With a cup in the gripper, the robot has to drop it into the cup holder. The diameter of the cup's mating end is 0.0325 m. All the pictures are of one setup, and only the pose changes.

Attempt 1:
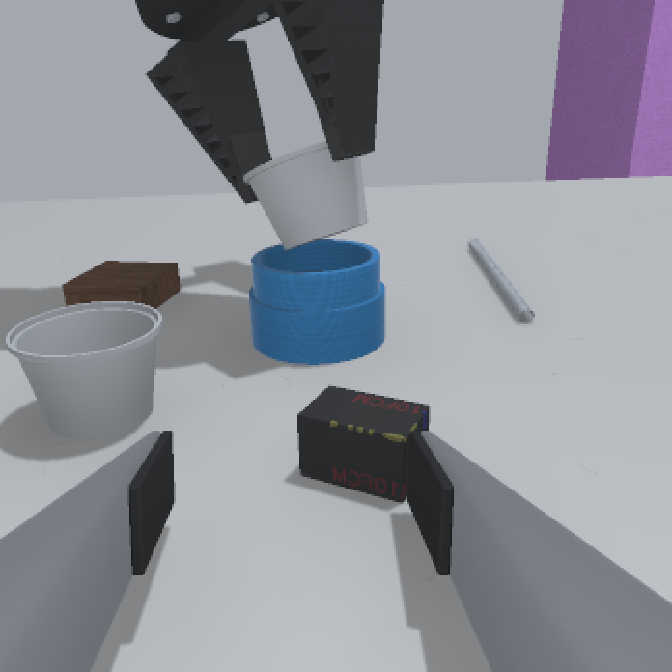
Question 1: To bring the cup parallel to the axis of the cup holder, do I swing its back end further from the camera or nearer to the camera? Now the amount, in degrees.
nearer, 15 degrees

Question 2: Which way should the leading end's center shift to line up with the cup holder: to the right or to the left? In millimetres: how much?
left, 4 mm

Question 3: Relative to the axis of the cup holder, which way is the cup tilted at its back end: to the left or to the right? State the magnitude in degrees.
left, 16 degrees
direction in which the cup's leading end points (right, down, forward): [0.31, 0.94, 0.13]

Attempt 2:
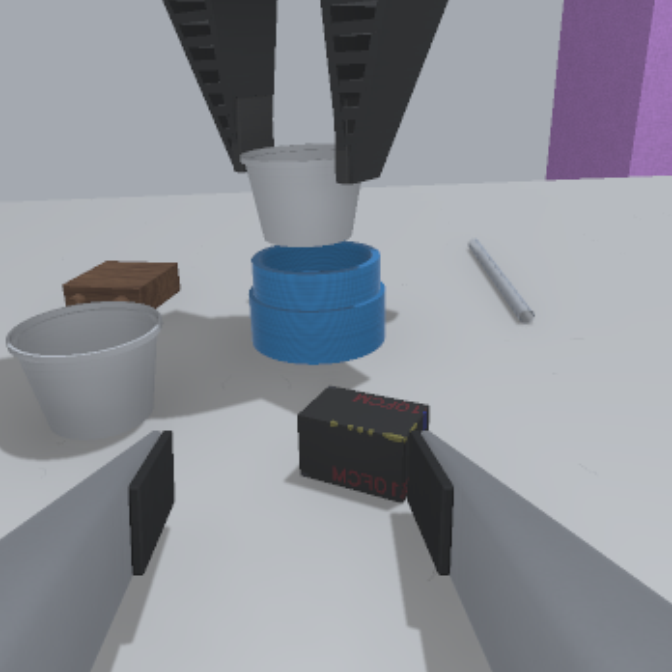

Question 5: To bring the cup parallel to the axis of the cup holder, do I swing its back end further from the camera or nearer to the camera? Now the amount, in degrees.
0 degrees

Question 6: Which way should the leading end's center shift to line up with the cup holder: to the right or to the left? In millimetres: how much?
right, 3 mm

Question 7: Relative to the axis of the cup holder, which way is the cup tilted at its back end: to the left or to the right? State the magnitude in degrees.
0 degrees
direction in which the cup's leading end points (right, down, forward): [0.05, 0.91, 0.40]

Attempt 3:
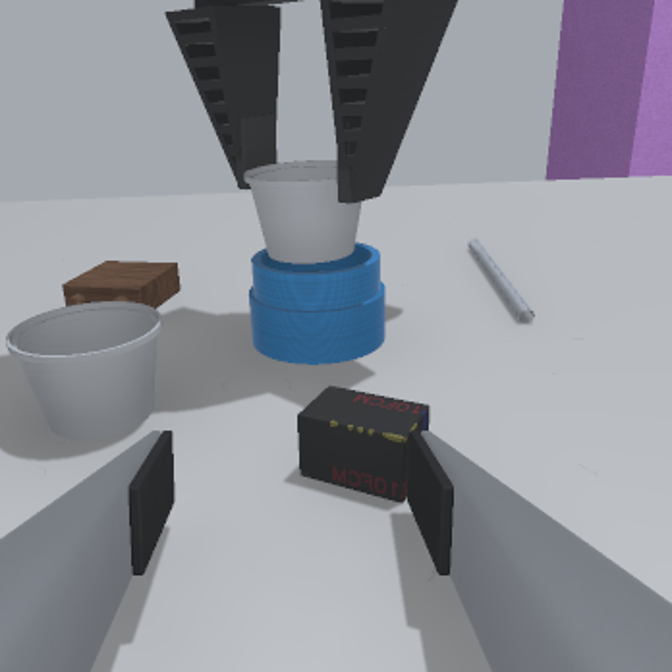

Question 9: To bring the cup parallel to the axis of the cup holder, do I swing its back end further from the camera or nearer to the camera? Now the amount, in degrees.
0 degrees

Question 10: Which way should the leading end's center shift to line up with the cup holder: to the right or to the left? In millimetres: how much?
right, 2 mm

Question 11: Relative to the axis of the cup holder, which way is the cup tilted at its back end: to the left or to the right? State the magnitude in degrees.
0 degrees
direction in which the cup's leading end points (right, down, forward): [0.06, 0.91, 0.41]

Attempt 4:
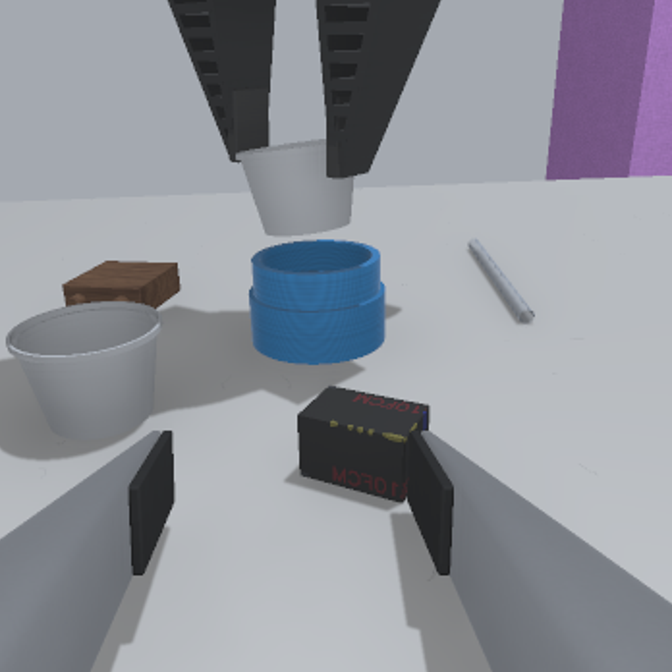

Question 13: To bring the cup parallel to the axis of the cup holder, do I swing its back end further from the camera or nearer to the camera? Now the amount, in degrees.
nearer, 4 degrees

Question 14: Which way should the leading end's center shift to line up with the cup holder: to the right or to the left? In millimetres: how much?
right, 3 mm

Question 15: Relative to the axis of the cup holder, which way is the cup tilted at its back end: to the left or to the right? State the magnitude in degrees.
left, 5 degrees
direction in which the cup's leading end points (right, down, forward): [0.13, 0.93, 0.33]

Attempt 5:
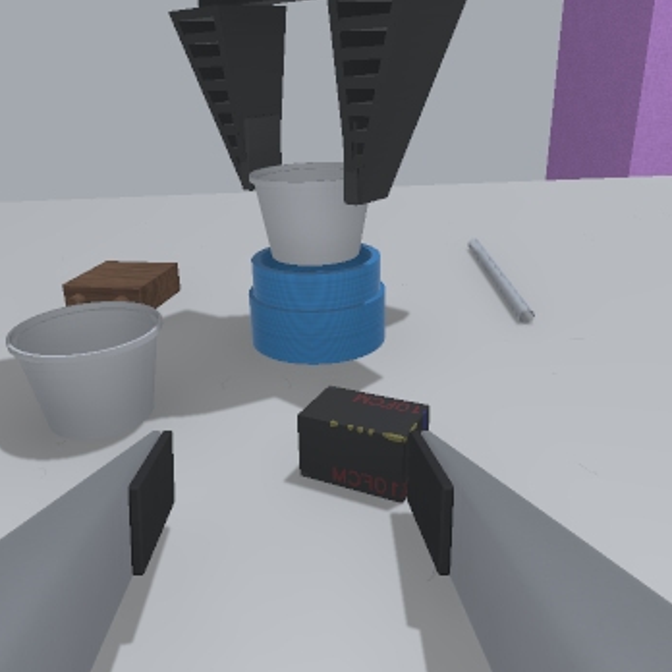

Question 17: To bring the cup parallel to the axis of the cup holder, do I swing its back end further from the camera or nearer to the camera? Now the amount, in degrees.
0 degrees

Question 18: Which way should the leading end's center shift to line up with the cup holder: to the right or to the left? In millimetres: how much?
0 mm

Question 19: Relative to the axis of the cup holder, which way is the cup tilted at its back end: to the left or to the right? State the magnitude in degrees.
0 degrees
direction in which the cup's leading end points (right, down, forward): [0.05, 0.92, 0.40]

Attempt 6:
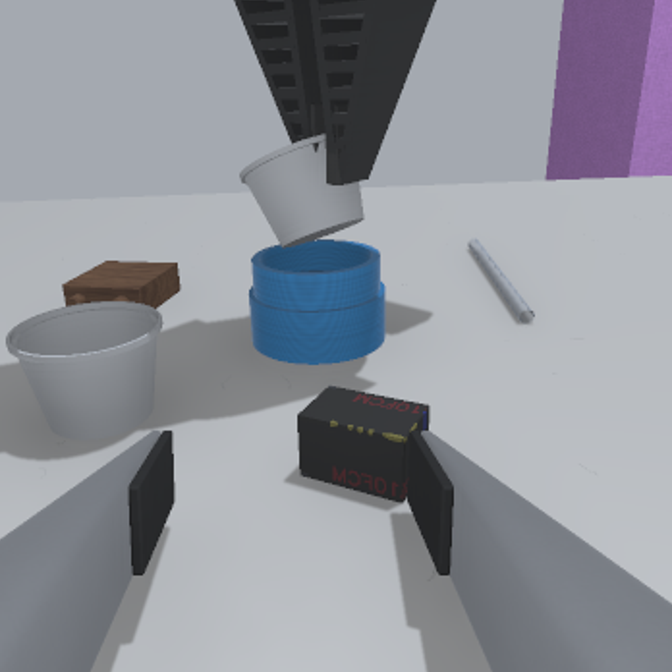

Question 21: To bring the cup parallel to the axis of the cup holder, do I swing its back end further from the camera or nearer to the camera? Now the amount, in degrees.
nearer, 19 degrees

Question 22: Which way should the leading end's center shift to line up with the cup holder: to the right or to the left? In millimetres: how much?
left, 3 mm

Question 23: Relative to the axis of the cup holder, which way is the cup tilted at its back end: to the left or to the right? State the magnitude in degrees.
left, 17 degrees
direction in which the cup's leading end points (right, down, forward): [0.32, 0.94, 0.07]

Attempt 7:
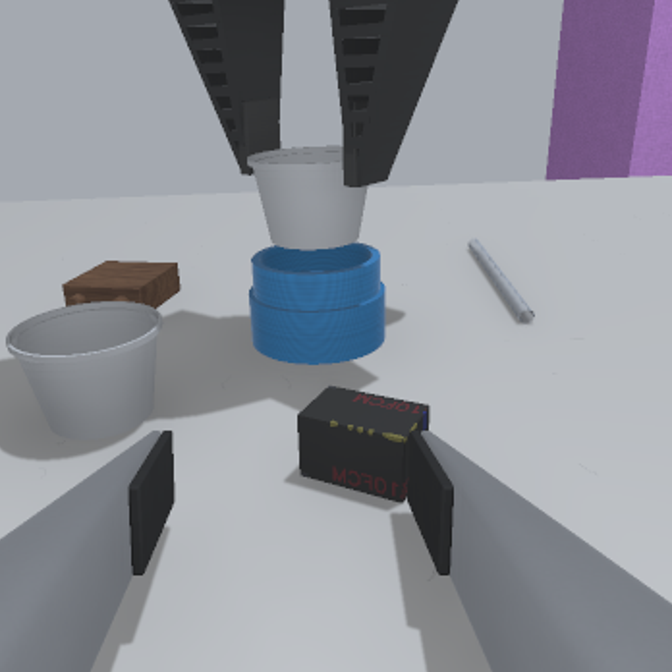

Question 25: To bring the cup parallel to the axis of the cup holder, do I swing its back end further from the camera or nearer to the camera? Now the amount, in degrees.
0 degrees

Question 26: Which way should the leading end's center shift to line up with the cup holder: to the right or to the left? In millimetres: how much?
0 mm

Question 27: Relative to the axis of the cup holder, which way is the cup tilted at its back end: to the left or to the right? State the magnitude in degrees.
0 degrees
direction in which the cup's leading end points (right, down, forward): [0.05, 0.91, 0.40]

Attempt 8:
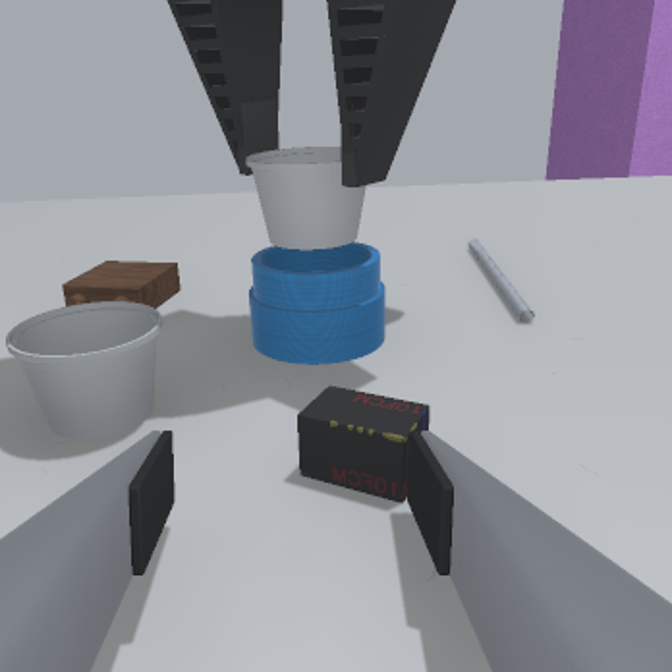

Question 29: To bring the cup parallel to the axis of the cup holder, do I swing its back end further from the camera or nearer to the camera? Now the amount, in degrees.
0 degrees

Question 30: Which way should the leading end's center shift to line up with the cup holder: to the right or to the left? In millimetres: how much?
right, 1 mm

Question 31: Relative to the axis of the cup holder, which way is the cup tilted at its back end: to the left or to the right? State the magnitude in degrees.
0 degrees
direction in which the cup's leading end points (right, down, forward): [0.05, 0.91, 0.40]
